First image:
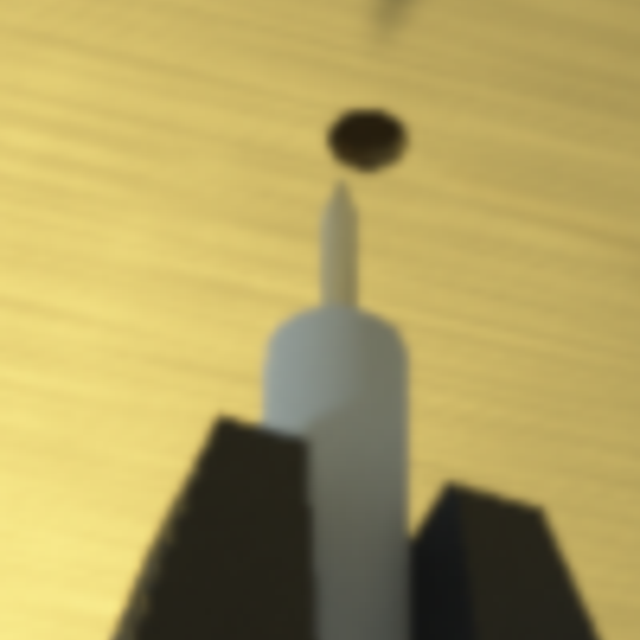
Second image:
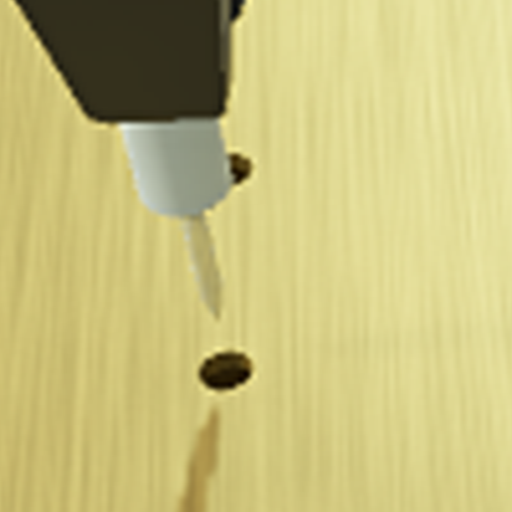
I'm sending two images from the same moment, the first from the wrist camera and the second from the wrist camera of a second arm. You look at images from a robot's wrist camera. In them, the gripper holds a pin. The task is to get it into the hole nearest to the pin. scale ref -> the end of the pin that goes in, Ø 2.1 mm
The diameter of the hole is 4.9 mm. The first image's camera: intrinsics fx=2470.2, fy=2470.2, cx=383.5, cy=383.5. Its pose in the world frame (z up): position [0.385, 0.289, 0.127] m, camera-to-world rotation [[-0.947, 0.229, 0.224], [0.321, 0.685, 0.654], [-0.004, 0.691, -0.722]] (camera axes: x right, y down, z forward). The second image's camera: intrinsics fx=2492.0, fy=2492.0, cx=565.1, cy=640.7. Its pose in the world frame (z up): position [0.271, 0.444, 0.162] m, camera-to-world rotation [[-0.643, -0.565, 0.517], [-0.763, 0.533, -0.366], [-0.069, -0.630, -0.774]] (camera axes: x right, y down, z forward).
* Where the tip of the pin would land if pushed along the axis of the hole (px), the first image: [342, 132]
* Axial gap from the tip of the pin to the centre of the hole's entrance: 4.5 mm
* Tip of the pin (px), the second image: [218, 319]
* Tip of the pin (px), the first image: [341, 181]

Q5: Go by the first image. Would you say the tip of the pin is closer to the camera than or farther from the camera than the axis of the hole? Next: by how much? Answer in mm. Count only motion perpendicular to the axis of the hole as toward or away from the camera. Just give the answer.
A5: Closer, 0.5 mm
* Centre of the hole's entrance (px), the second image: [226, 370]
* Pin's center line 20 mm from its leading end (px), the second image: [173, 137]
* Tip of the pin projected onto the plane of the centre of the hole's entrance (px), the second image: [227, 357]
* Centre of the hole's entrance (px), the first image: [367, 140]
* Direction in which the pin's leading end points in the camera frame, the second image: [0.07, 0.63, 0.77]
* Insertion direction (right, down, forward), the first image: [0.00, -0.69, 0.72]
